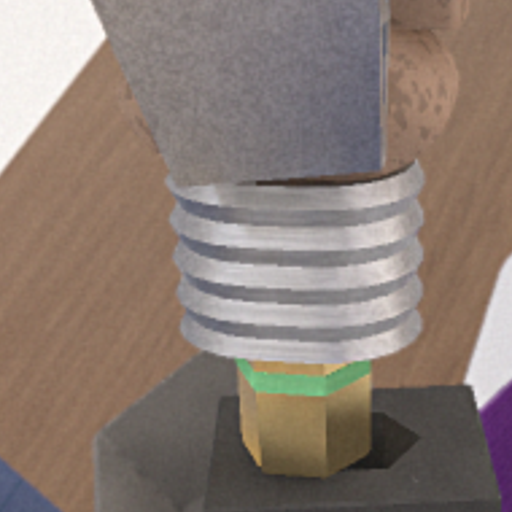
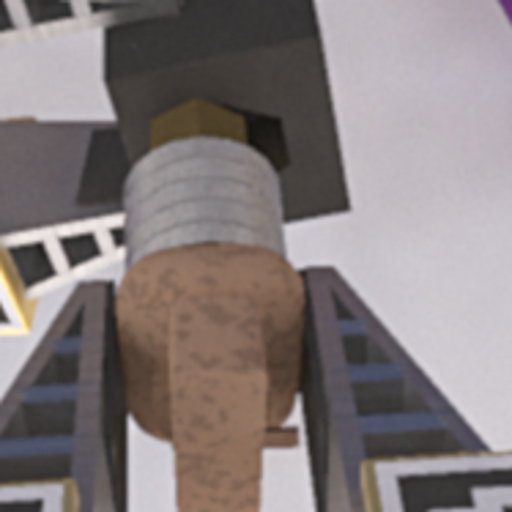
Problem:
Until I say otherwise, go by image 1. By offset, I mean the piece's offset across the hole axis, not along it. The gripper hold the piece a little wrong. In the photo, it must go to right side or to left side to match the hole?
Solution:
Right side
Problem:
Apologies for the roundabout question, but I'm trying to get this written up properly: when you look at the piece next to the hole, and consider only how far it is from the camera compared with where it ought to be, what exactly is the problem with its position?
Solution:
It's too close to the camera
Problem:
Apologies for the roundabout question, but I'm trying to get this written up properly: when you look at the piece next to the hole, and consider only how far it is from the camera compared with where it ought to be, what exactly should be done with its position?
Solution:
Move it farther from the camera
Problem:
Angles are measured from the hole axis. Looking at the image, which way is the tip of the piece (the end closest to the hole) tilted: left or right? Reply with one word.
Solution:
left
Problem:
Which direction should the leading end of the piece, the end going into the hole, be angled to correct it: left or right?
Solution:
right
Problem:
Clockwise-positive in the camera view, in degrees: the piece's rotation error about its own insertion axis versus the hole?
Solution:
12°
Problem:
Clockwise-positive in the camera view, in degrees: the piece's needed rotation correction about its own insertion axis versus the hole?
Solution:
-12°
